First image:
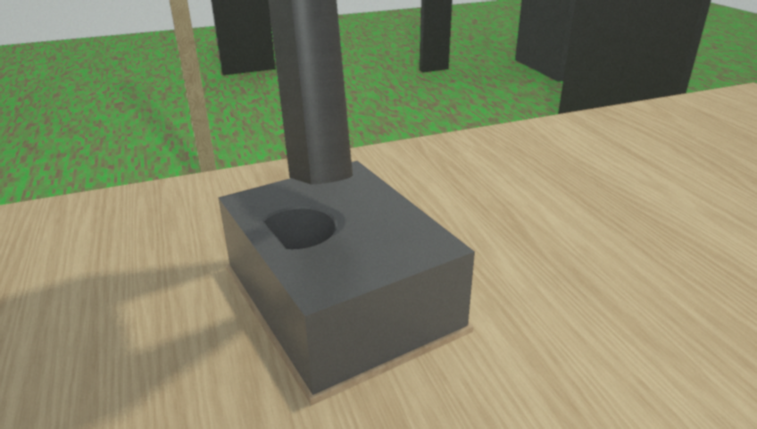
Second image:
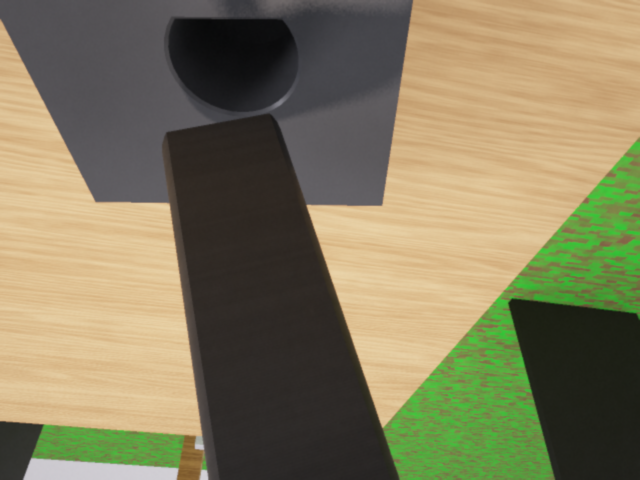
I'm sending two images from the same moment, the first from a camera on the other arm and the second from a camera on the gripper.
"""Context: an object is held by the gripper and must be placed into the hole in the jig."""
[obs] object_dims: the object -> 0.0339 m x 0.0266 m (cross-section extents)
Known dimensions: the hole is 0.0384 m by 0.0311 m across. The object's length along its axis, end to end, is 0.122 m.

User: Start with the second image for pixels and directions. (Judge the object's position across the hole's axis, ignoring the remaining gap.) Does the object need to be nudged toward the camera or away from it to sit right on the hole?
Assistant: Toward it

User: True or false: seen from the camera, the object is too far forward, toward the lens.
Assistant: False

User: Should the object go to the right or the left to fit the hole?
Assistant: It should go to the left.

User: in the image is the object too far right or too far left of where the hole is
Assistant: too far right

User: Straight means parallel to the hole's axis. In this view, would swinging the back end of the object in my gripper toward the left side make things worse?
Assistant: No
